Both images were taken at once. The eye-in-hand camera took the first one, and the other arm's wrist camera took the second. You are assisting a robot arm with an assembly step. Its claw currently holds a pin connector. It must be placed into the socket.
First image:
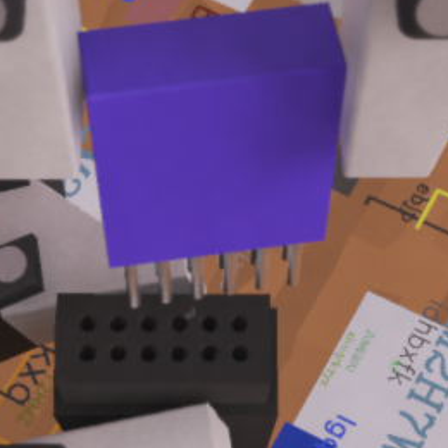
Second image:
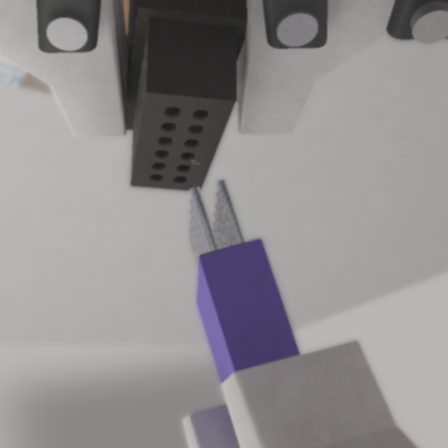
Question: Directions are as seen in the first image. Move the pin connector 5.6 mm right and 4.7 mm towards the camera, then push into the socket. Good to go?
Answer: Not yet. That move goes the wrong way. Tilt the pin connector's rear end 18° towards the camera, pivoting on its leading end. Twist it 9° clockwise, as seen from its rear end. Move the pin connector 5.6 mm left and 4.7 mm towards the camera. Then guide it straight in.
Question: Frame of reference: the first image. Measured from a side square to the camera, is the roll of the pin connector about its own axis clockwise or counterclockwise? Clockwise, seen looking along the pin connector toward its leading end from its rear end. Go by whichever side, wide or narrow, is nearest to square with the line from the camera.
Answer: counterclockwise
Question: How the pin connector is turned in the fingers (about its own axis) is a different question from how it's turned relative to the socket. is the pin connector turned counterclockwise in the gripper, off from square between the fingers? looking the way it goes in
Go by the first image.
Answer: yes
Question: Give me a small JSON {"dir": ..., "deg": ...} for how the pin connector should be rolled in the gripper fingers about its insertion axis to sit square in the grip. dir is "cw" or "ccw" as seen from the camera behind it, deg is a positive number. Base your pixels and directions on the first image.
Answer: {"dir": "cw", "deg": 9}
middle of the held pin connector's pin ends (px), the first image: (211, 279)
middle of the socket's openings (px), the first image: (163, 338)
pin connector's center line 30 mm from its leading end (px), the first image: (210, 68)
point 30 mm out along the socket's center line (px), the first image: (152, 244)
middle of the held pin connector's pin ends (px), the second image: (205, 211)
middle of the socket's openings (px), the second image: (176, 149)
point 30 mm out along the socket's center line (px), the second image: (170, 370)
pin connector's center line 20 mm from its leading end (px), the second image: (248, 347)
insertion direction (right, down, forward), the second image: [0.03, -0.97, 0.25]
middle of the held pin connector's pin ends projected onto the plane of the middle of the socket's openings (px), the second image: (206, 171)
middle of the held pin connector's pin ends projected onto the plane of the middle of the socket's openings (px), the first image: (210, 296)
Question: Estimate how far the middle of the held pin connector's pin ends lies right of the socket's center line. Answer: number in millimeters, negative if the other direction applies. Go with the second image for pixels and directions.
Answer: 4.1
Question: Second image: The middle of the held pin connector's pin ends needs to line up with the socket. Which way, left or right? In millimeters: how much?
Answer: left, 4.1 mm
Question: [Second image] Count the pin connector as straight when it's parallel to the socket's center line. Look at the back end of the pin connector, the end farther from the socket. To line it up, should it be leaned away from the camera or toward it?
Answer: Toward it
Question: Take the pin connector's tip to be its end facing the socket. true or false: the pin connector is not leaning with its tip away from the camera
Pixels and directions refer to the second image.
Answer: true
